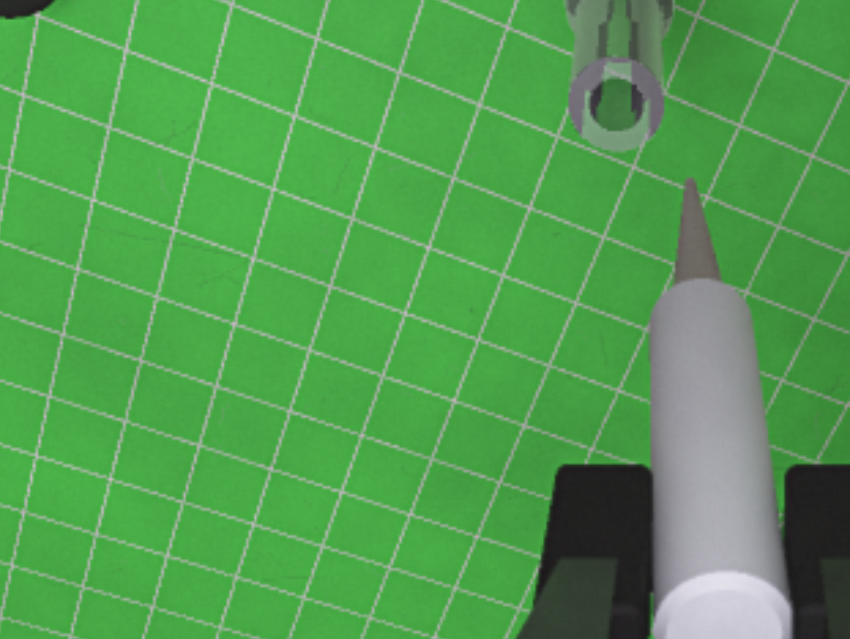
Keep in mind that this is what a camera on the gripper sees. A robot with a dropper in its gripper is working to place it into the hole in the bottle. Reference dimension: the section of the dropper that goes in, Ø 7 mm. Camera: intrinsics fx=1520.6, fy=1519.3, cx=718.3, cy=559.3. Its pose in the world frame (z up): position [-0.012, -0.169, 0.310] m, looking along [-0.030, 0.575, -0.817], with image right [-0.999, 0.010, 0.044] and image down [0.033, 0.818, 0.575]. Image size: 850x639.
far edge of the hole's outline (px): [617, 131]
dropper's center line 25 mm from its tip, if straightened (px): [696, 260]

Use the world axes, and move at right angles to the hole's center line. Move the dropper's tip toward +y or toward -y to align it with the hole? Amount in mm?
2.4 mm -y
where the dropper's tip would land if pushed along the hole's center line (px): [685, 119]
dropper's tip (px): [690, 182]

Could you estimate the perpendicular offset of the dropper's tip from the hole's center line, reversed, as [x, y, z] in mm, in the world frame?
[9.9, -2.4, 0.0]
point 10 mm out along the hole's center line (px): [615, 128]

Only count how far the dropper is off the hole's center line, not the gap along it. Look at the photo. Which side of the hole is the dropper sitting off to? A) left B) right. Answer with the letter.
B

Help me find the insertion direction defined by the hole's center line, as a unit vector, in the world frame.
[0.00, 0.00, -1.00]

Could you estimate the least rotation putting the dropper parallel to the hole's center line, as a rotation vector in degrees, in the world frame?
[0, 0, 0]
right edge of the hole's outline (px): [643, 104]

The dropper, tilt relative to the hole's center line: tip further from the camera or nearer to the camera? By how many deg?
0°

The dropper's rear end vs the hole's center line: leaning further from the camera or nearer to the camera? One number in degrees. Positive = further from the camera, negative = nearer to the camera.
0
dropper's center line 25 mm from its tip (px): [696, 260]

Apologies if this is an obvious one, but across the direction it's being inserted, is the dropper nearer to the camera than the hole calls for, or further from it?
further
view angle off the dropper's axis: 21°
